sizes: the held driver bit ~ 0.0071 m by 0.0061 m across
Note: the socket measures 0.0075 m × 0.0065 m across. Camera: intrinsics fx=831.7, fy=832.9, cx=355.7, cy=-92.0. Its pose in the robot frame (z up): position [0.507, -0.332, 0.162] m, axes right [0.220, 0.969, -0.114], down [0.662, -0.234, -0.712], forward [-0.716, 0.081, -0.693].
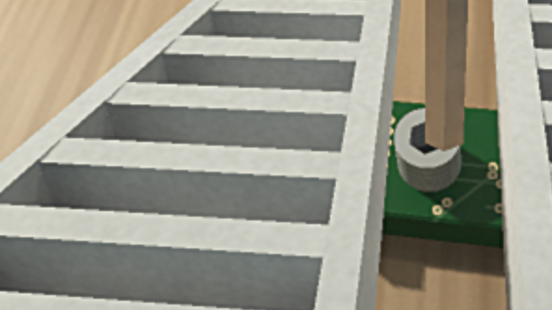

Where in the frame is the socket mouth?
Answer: [426, 137]
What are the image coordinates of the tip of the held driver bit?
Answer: [444, 136]
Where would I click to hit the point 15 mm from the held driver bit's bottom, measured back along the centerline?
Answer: [445, 68]
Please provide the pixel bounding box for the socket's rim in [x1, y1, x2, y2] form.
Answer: [409, 120, 444, 153]
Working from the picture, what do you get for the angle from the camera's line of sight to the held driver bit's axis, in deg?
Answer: 43
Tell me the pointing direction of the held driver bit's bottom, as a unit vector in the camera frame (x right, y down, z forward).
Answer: [0.04, 0.85, 0.53]
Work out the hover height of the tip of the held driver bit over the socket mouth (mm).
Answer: 20.5
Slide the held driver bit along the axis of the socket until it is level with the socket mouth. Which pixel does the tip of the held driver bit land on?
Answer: [448, 195]
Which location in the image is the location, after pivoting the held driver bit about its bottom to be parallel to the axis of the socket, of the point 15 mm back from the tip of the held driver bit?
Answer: [440, 85]
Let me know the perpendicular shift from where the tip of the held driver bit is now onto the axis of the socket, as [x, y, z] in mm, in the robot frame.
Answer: [-12.5, -0.4, 0.0]
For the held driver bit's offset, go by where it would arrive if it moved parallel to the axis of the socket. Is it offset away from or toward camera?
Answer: Toward
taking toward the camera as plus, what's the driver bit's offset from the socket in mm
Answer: +12.2 mm
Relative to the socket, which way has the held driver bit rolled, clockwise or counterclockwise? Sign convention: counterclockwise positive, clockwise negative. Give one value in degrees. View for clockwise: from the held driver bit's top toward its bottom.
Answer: 5
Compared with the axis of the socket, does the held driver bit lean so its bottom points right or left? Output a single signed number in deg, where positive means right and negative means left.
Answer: -4
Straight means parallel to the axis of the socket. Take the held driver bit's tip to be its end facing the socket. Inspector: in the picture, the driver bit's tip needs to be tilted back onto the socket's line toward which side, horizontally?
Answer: Right
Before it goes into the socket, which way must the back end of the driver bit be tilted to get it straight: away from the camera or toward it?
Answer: The back end must be tilted 12° toward the camera.
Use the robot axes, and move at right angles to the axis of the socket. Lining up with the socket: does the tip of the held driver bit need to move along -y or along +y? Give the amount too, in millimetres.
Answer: 0.4 mm -y
